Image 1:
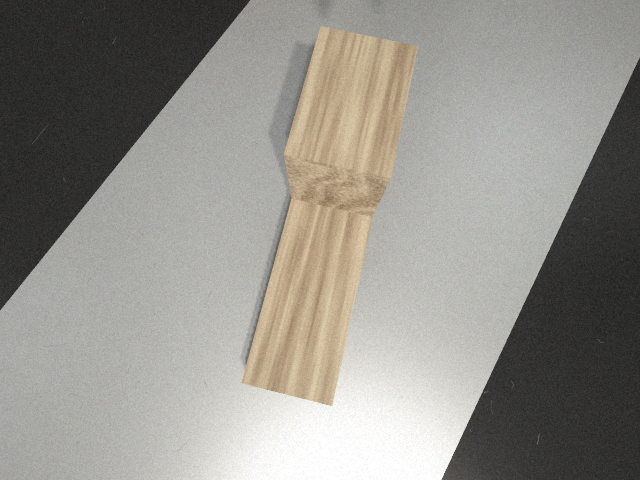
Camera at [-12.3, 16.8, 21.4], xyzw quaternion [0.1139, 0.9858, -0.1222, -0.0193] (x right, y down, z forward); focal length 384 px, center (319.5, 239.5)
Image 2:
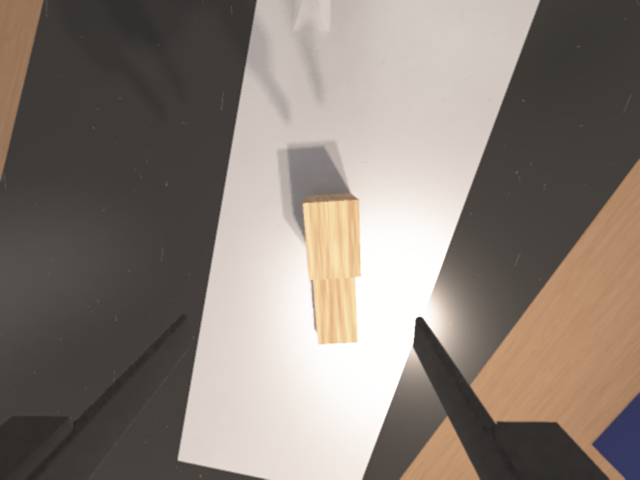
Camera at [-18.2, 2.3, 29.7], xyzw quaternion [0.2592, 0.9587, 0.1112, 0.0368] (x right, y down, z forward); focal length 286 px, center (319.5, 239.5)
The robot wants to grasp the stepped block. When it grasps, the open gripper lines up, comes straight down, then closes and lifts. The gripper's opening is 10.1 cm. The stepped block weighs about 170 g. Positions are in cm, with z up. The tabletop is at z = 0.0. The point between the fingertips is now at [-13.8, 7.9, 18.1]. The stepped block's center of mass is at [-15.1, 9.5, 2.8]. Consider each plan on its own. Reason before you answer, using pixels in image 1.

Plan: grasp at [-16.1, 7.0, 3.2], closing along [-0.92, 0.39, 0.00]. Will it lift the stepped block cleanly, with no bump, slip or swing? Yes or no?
Open fingertips: [250, 116] and [440, 147]
Their height above the table: 3.2 cm
Way in: clear.
The fingers overlap it by 3.7 cm from their tips.
Width at the pads: 4.5 cm
Once gripped, the pads press on it head-on.
Weight: about 170 g
Center of mass: [337, 183], 2.7 cm horizontally from the middle of where it's gripped
The pads can hold that.
Answer: Yes

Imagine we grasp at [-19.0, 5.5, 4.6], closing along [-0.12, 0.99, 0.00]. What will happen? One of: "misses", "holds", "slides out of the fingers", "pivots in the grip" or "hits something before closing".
Open fingertips: [356, 3] and [435, 167]
Their height above the table: 4.6 cm
Way in: clear.
The fingers overlap it by 2.3 cm from their tips.
They meet a corner or a slope.
That's too steep for friction to hold.
Answer: slides out of the fingers
